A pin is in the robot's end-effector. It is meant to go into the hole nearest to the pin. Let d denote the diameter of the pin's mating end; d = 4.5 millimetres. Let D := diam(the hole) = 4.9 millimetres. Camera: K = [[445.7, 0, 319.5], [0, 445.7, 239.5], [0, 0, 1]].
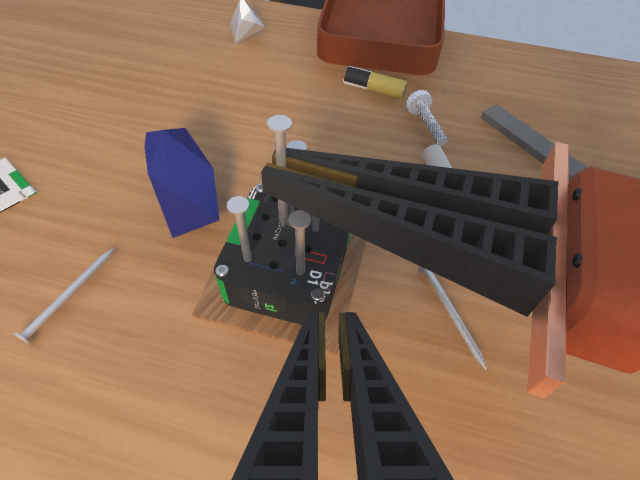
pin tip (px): [283, 227]
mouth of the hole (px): [282, 242]
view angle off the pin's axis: 39°
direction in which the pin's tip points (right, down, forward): [-0.04, 0.61, 0.79]
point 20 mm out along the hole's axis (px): [280, 219]
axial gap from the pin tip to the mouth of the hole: 13.5 mm
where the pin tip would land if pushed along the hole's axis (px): [284, 242]
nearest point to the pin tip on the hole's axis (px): [281, 227]
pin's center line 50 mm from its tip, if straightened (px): [279, 155]
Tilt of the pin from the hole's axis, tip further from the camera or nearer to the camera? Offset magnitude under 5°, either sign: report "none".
none
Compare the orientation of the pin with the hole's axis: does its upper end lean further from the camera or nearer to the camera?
further
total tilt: 2°
